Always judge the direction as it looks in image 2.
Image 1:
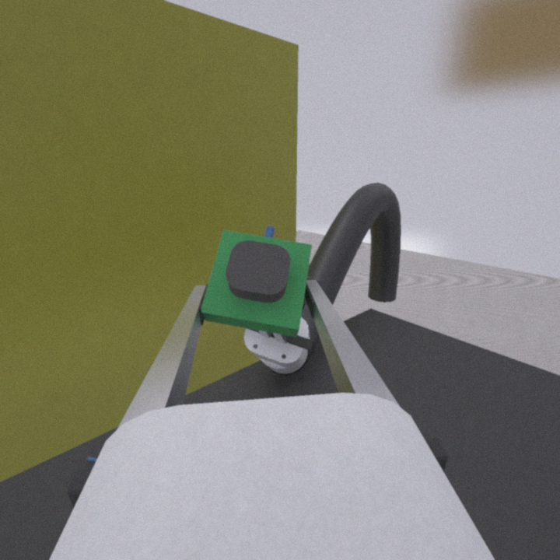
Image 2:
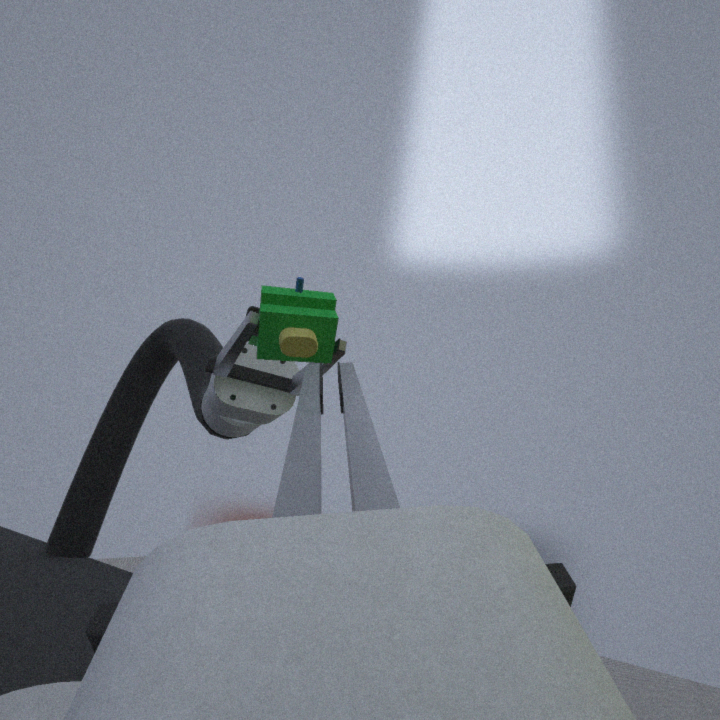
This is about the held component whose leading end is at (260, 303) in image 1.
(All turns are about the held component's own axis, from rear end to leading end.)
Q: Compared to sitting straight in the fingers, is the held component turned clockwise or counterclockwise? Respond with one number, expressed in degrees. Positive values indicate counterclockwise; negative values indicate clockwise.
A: 14
